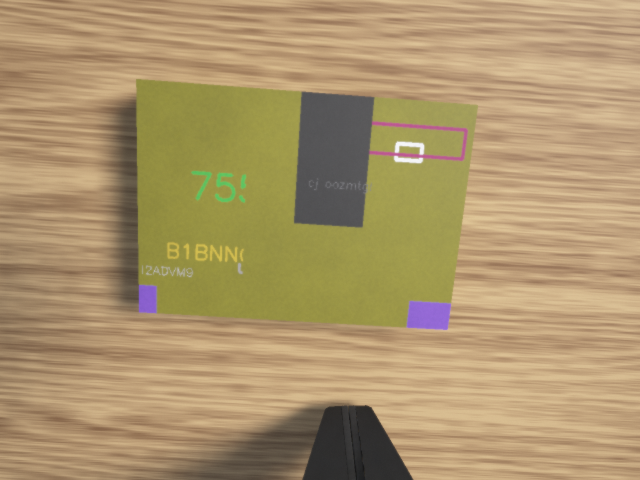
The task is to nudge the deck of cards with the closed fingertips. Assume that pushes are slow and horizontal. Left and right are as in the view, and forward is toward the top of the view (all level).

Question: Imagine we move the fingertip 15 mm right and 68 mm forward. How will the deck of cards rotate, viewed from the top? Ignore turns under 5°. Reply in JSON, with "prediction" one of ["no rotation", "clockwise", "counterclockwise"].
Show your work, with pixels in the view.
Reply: The push goes from (347, 410) to (403, 189).
In the view, it goes mostly up.
The center of mass is at (302, 208).
The push's line passes right of the center of mass.
Pushing up, right of the center of mass, turns it counterclockwise.
Answer: {"prediction": "counterclockwise"}

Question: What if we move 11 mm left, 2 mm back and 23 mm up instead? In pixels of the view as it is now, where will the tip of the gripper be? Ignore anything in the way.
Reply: (312, 467)

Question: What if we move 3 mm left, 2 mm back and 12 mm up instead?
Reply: (341, 441)
